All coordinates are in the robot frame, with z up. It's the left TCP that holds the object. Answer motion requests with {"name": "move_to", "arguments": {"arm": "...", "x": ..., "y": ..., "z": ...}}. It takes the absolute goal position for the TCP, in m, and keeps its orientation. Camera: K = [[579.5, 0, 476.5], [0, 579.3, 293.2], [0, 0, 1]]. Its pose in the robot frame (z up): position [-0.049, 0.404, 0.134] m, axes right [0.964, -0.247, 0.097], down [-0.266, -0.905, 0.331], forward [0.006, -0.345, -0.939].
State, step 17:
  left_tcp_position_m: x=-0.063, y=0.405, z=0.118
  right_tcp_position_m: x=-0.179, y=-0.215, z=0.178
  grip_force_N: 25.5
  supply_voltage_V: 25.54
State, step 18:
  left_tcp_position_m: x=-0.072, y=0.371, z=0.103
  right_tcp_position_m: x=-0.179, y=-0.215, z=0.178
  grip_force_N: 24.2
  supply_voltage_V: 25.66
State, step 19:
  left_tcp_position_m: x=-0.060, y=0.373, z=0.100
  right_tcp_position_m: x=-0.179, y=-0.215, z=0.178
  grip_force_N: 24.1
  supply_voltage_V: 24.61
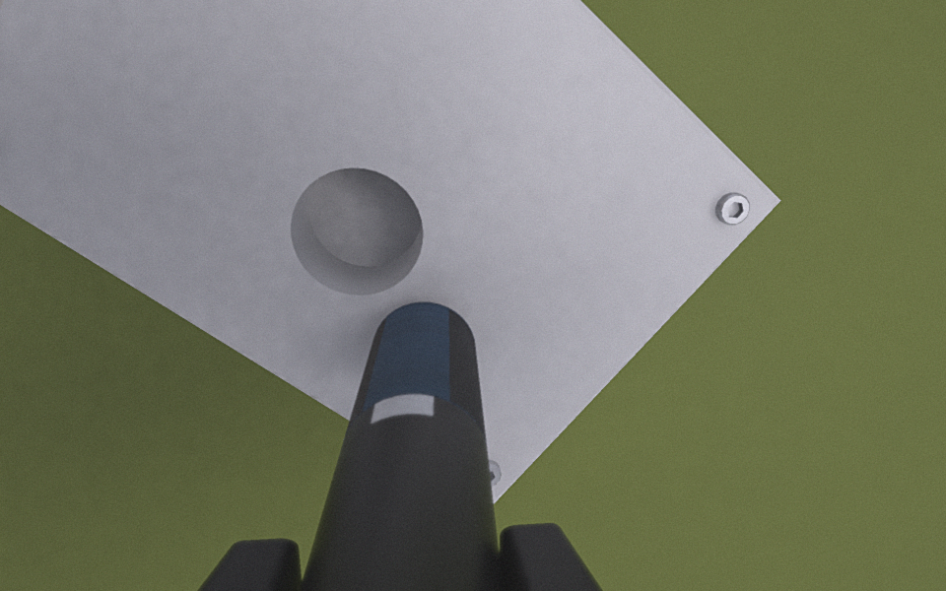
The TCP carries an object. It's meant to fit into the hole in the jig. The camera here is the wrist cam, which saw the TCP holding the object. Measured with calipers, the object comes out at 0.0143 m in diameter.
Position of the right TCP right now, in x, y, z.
x=-0.179, y=-0.215, z=0.178
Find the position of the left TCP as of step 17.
x=-0.063, y=0.405, z=0.118
